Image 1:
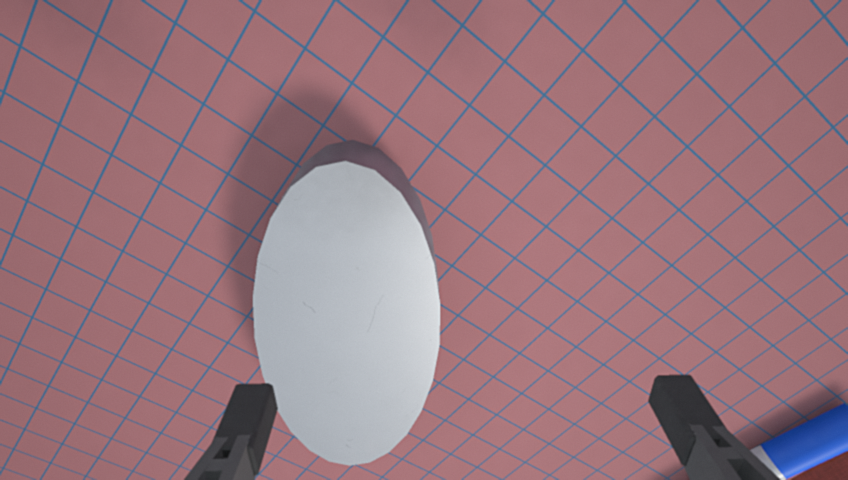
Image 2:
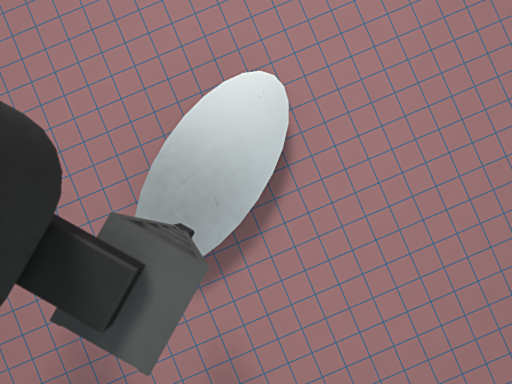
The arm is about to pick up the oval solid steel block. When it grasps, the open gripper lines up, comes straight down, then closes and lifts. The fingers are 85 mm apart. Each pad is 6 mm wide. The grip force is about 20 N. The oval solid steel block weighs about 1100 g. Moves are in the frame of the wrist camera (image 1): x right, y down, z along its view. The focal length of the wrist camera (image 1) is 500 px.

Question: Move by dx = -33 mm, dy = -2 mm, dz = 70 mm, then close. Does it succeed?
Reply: Yes.

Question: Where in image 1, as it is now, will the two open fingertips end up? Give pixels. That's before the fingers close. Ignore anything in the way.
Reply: [243, 330] and [475, 326]

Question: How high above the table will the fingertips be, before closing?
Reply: 14 mm
